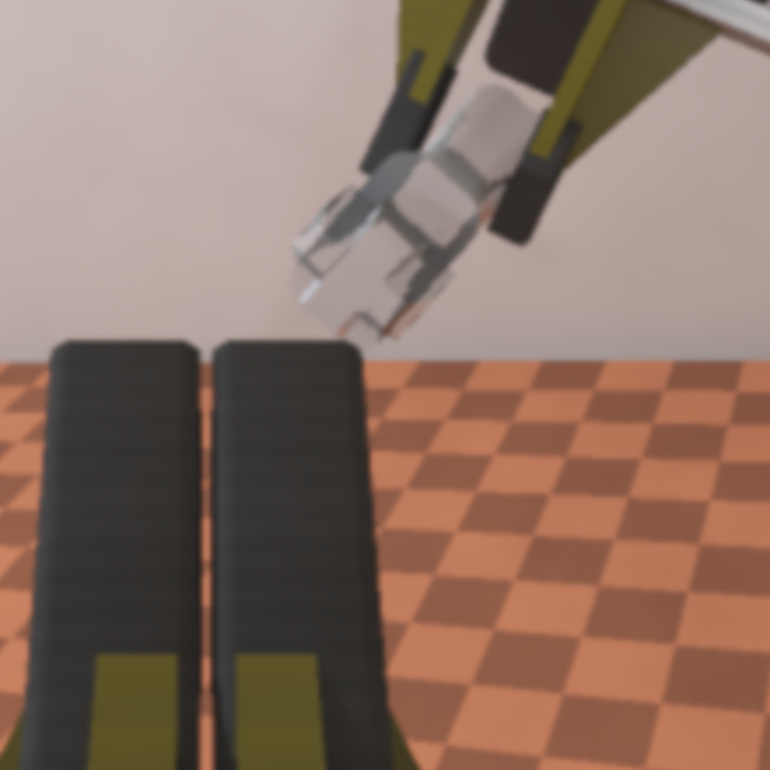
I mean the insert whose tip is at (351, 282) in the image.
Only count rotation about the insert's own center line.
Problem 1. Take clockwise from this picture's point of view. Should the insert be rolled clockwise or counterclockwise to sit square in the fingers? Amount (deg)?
Counterclockwise, 17°
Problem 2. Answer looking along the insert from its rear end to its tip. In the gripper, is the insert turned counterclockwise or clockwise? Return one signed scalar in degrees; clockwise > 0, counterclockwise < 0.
-17
